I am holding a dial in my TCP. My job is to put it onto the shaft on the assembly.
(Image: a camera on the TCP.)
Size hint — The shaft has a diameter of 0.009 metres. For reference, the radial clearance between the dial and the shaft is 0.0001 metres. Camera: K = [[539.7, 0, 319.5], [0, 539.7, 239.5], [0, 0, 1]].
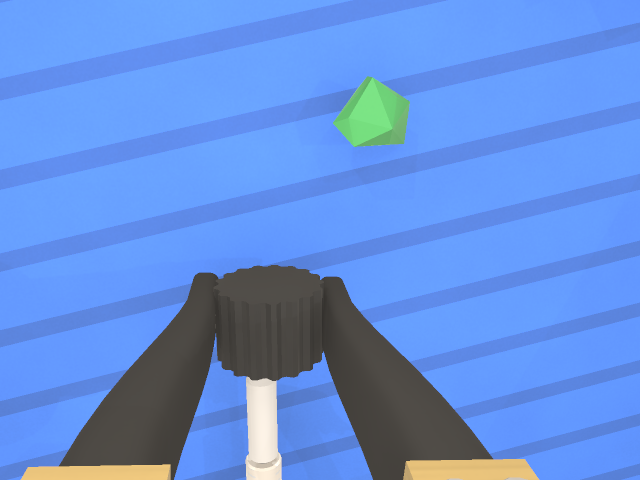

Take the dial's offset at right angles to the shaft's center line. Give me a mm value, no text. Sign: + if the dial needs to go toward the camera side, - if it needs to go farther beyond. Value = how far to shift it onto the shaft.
-9
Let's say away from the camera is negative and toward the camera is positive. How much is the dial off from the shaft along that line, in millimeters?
+9 mm
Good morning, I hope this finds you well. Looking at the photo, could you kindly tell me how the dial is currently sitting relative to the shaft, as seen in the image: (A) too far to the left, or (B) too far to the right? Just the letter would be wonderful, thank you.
B
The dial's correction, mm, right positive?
-3 mm
